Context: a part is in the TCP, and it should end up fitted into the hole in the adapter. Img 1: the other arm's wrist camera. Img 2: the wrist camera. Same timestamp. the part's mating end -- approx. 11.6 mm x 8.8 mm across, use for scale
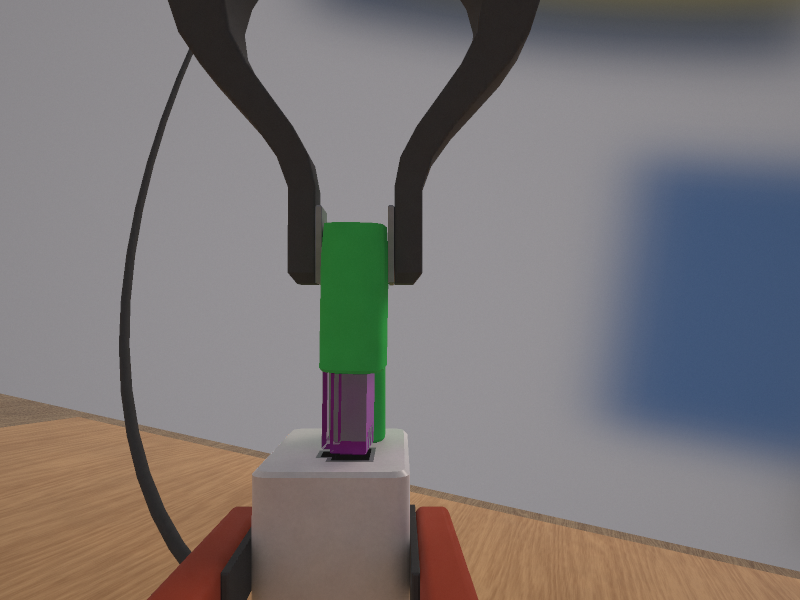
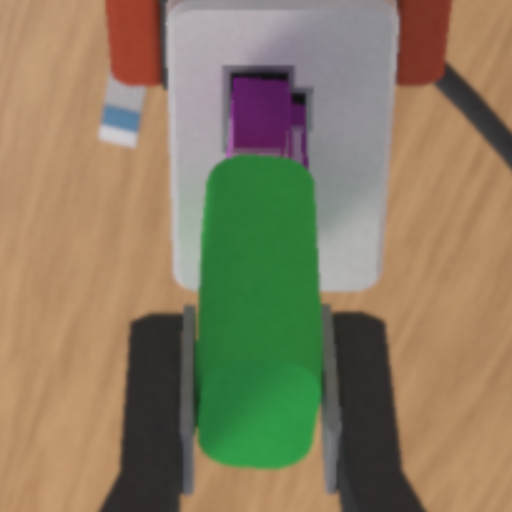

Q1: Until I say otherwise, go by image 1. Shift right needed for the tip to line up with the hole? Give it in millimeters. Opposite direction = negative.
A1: -0.1
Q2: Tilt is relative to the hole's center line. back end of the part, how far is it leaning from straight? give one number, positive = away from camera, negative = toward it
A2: -2.4°
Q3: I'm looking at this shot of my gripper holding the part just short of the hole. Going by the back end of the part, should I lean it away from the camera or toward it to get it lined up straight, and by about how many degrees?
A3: Away from the camera, 2.4°
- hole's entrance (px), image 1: (352, 454)
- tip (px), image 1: (352, 447)
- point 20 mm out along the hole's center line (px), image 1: (352, 349)
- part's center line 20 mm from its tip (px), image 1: (354, 342)
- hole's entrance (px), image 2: (258, 109)
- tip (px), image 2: (257, 116)
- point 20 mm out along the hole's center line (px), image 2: (261, 236)
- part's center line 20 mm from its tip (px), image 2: (257, 240)
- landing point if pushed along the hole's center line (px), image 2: (257, 109)
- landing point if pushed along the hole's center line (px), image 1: (352, 454)
